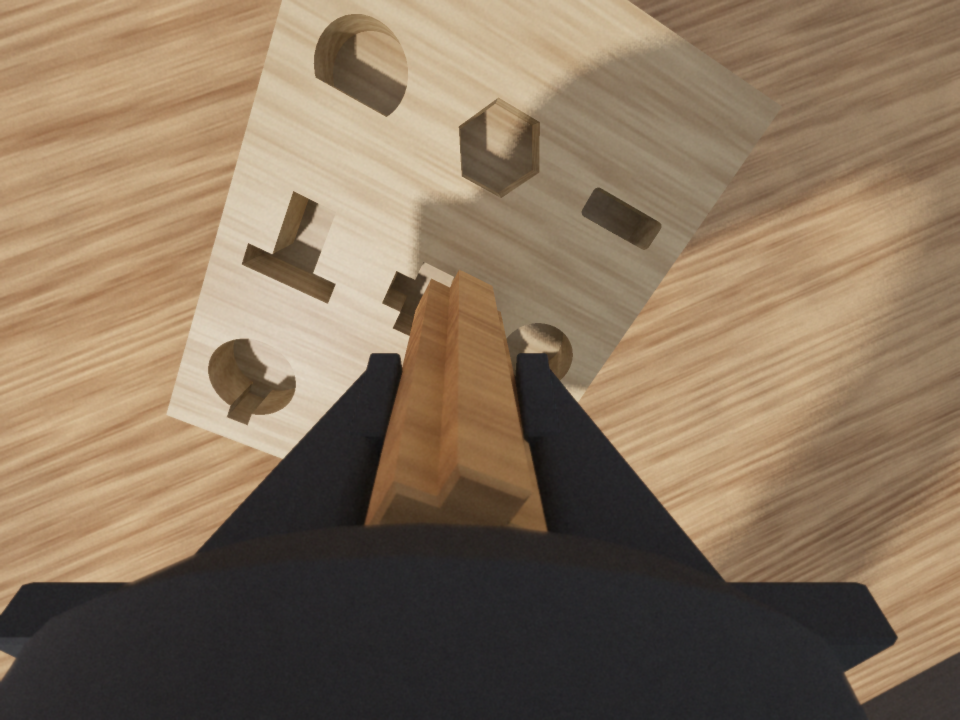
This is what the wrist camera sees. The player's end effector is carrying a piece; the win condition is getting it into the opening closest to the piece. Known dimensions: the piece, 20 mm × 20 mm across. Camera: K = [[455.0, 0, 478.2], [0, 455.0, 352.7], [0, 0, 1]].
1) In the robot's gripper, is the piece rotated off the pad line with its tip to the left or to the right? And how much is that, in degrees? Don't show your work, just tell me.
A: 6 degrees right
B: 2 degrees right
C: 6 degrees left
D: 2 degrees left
D

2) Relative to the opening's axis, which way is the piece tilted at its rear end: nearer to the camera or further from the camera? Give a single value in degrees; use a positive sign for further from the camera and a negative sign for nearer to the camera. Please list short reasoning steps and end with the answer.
If it were straight, the piece would be seen about 19° from end-on
It's seen about 22° from end-on
Its rear end leans 22 - 19 = 3° further from the camera, so its tip points nearer to the camera
=> 3

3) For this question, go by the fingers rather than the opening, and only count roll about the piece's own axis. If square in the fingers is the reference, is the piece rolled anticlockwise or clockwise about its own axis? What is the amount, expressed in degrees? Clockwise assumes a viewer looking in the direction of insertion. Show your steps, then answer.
Across its tip, its midline runs from (426, 294) to (489, 324)
Square in the fingers, that would run from (423, 310) to (493, 309)
So it's rolled about 28° clockwise
=> clockwise, 28 degrees

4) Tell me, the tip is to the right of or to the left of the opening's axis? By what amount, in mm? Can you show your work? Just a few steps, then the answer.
Tip at (458, 309), opening at (424, 304)
Gap along the axis ≈ 1.5 mm
Pushed straight in, it lands at (458, 307)
Its miss has a component of 34.1 px to the right
Scale that way ≈ 3.78 px/mm
Offset = 34.1 / 3.78 = 9.0 mm
=> right, 9.0 mm

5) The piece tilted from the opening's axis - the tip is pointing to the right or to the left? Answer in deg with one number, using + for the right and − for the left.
-2

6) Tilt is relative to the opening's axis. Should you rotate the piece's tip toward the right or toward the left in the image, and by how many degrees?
Toward the right, 2°

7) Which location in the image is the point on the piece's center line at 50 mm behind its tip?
(457, 421)

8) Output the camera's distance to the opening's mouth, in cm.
12.2 cm

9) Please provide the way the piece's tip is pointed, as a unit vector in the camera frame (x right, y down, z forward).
[-0.04, -0.45, 0.89]

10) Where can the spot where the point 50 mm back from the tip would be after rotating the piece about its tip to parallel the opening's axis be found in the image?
(449, 407)

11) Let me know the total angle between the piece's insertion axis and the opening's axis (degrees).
3 degrees
